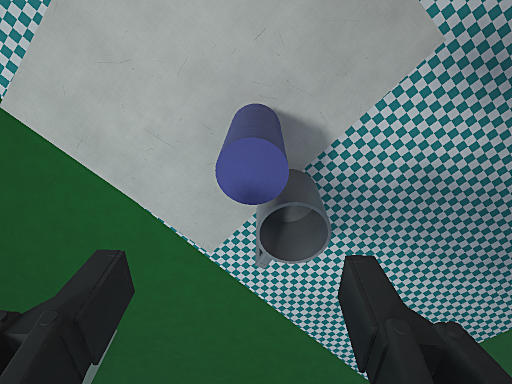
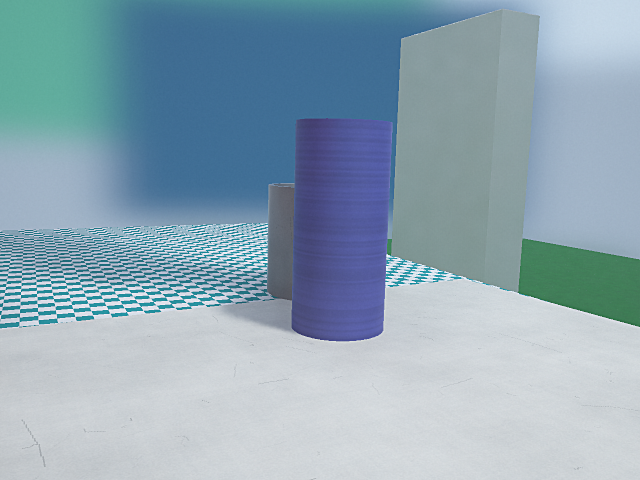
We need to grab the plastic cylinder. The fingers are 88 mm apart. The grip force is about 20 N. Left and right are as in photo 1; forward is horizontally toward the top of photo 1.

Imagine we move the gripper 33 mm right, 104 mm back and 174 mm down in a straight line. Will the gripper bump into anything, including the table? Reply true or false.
true
